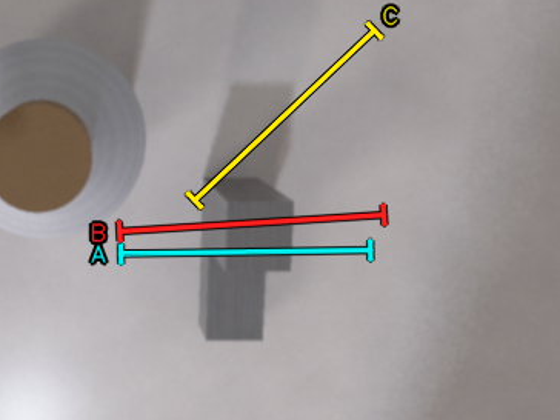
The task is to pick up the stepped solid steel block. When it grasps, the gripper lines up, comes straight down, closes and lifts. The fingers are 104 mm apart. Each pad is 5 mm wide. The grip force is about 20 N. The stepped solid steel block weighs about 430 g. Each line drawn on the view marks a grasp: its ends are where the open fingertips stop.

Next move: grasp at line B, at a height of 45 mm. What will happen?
It's held firmly, and lifts cleanly.
